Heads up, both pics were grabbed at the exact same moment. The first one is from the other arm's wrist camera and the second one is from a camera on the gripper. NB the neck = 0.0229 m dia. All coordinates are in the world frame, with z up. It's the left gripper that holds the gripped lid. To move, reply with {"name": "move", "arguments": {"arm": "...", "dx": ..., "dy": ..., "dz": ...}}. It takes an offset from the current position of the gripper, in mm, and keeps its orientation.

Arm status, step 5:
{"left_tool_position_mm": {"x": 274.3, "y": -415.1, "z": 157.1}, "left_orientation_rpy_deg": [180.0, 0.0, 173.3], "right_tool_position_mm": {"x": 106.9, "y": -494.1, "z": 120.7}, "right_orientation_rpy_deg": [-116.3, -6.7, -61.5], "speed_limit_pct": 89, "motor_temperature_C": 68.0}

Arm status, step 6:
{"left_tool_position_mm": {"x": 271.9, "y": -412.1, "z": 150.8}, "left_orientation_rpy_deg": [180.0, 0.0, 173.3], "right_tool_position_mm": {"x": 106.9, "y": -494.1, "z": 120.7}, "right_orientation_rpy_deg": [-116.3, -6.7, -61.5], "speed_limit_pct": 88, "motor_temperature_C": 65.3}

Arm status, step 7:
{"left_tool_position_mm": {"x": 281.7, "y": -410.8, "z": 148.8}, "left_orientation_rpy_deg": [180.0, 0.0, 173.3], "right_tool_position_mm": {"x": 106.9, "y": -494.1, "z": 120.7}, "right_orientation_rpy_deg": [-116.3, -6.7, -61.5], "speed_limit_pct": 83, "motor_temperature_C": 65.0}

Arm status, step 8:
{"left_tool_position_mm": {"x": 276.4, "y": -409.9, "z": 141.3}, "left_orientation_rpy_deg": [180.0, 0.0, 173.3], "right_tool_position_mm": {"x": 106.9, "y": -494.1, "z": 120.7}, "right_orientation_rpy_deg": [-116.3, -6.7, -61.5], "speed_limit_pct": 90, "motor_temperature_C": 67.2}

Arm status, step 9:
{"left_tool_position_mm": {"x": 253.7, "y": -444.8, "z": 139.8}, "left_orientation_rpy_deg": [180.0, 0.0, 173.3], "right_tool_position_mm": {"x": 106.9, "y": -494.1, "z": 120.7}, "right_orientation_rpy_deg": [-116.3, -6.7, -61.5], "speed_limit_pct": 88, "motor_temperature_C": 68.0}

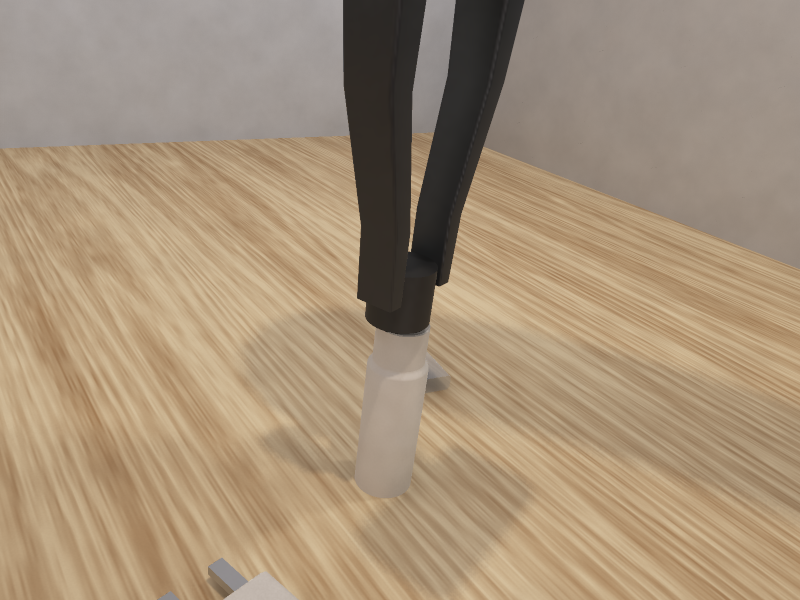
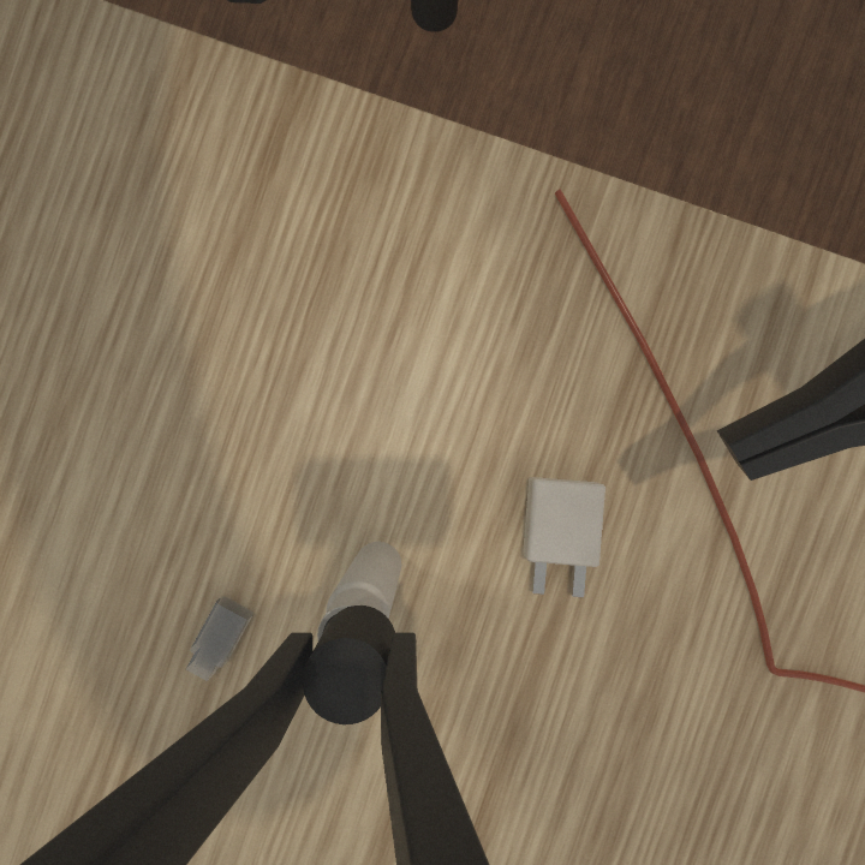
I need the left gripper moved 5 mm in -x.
{"name": "move", "arguments": {"arm": "left", "dx": -5.0, "dy": 0.0, "dz": 0.0}}
